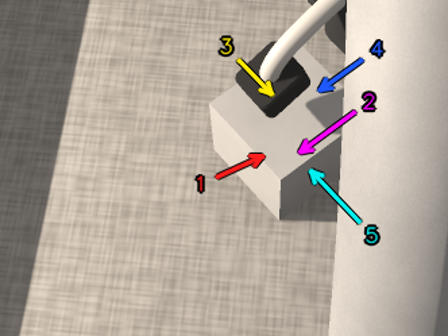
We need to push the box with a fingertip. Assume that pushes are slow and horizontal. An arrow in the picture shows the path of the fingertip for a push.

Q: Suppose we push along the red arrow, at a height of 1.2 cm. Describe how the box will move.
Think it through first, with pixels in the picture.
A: The push goes from (217, 176) to (262, 156).
In the picture, it goes mostly right.
The center of mass is at (288, 132). Projected to the push's height, it's at (287, 146).
The push's line passes through the center of mass.
Pushing right, through the center of mass, slides it with almost no turn.
Answer: It slides along with almost no turn.
